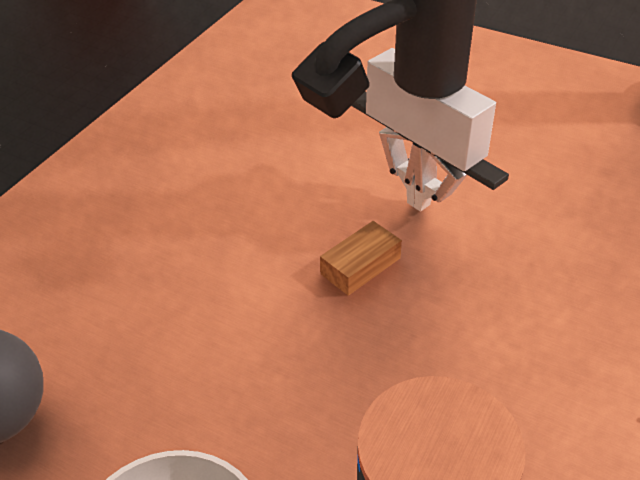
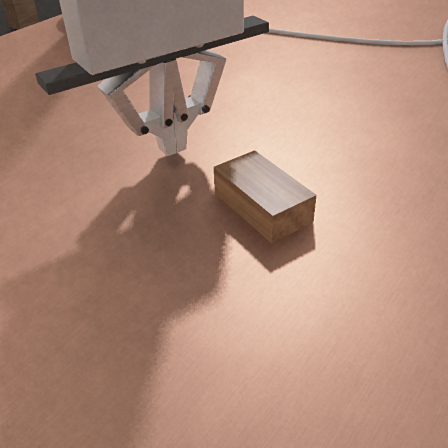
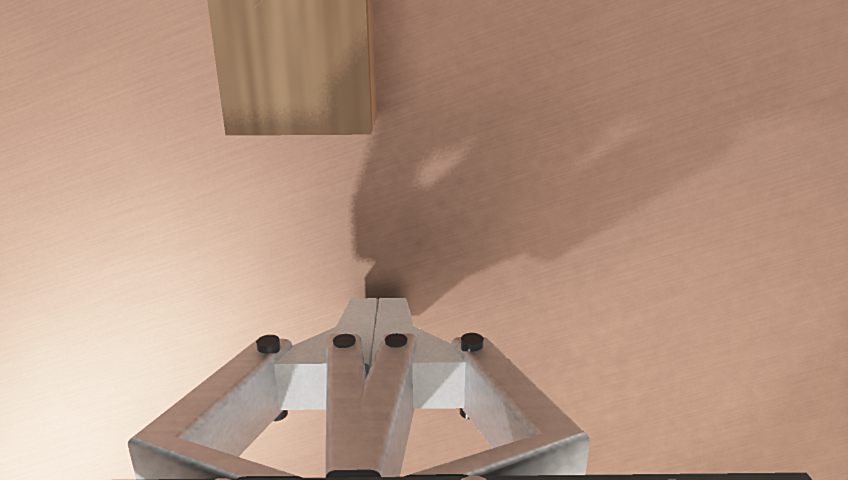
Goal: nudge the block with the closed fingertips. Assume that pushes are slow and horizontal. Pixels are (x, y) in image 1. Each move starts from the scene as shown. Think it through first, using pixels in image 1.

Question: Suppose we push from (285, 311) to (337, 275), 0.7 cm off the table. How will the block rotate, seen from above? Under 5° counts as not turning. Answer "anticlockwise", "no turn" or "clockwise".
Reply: Center of mass: (361, 257)
The line of the push goes through the center of mass.
That leaves almost no lever to turn it.
Answer: no turn

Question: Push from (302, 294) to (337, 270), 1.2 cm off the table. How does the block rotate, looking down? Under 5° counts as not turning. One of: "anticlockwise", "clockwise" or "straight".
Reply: Center of mass: (361, 257)
The line of the push goes through the center of mass.
That leaves almost no lever to turn it.
Answer: straight

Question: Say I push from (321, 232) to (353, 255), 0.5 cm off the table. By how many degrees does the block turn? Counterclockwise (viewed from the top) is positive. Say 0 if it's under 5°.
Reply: Center of mass: (361, 257)
The line of the push goes through the center of mass.
That leaves almost no lever to turn it.
Answer: 0

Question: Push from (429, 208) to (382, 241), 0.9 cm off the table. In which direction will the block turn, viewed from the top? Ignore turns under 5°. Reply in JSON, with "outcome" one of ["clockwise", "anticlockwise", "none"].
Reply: Center of mass: (361, 257)
Looking along the push, its line passes 0.1 cm right of the center of mass.
That leaves almost no lever to turn it.
Answer: {"outcome": "none"}

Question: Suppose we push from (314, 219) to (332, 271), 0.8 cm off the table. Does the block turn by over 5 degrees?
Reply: Center of mass: (361, 257)
Looking along the push, its line passes 2.2 cm right of the center of mass.
Pushing on the right turns it counterclockwise.
Answer: Yes
